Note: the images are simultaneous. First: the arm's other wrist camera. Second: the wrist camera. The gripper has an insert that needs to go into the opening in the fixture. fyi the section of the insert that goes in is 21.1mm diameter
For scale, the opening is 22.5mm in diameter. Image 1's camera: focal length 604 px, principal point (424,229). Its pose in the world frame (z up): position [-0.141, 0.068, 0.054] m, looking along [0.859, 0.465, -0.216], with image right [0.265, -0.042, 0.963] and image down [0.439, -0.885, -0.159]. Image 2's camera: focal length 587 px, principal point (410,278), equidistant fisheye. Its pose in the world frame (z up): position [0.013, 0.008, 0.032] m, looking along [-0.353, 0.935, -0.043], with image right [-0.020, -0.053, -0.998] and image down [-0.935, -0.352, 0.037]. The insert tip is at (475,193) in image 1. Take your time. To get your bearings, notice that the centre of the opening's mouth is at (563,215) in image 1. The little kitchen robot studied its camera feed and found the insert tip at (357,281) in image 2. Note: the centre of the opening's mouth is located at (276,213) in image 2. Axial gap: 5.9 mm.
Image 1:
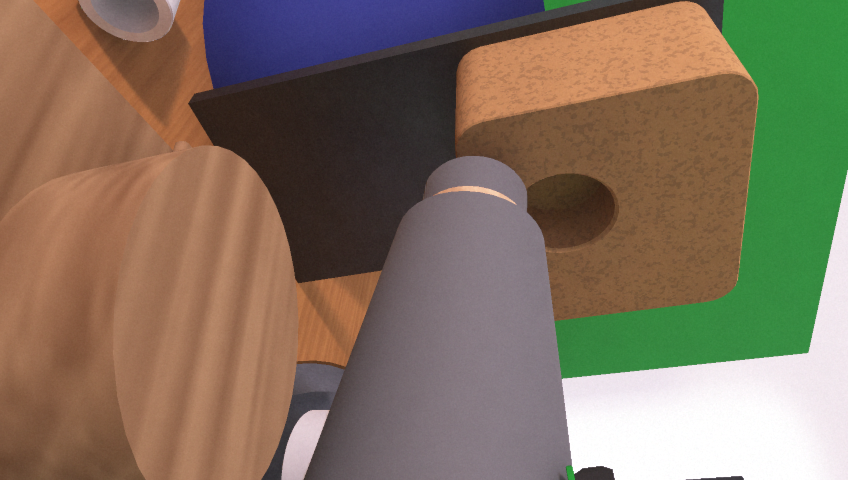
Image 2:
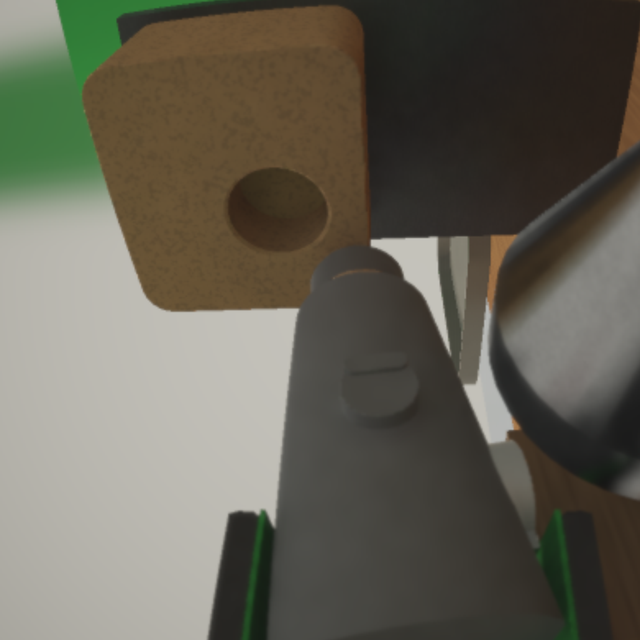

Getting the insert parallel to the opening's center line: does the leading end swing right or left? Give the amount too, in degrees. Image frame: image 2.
5° right
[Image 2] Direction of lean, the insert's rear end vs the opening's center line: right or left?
Right
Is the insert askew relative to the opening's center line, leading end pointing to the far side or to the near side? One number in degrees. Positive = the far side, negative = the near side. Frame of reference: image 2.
3
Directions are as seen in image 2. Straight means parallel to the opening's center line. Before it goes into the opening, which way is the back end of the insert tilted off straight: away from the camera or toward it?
The back end is tilted 3° toward the camera.
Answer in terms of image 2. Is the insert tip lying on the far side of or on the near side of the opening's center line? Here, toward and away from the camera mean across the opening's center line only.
Far side
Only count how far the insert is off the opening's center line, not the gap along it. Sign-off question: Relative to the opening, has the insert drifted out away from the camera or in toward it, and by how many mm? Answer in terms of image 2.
Out away from the camera, 12.0 mm
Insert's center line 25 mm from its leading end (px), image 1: (464,288)
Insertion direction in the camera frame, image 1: [0.05, -0.68, 0.73]
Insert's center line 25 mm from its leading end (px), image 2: (368,361)
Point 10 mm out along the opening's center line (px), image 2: (270,241)
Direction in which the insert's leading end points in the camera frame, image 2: [-0.16, -0.62, 0.77]
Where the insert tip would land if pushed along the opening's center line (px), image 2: (357,265)
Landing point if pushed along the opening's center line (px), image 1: (475,176)
